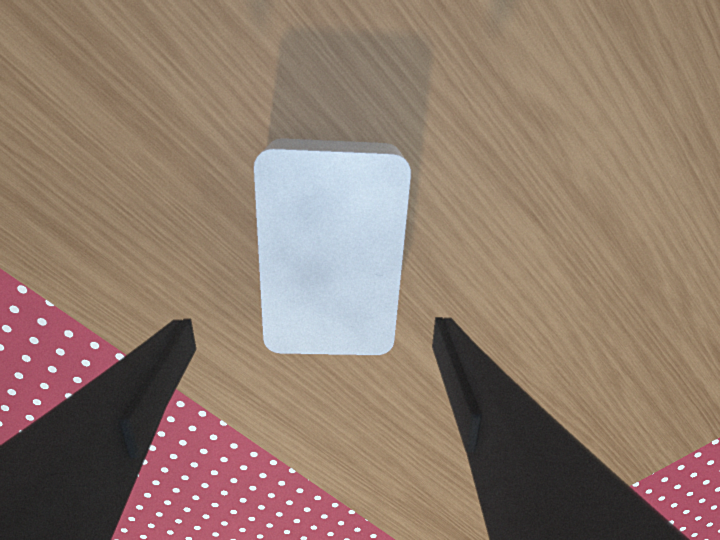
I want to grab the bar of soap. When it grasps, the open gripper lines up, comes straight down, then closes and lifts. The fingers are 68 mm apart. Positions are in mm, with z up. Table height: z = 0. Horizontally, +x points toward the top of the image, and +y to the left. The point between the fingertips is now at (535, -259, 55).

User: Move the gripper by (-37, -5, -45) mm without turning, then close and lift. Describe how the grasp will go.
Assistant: A finger catches its edge, and pushes it aside.

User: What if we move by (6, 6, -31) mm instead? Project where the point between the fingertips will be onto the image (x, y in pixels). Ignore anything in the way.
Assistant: (302, 269)

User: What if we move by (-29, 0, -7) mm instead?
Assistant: (320, 395)
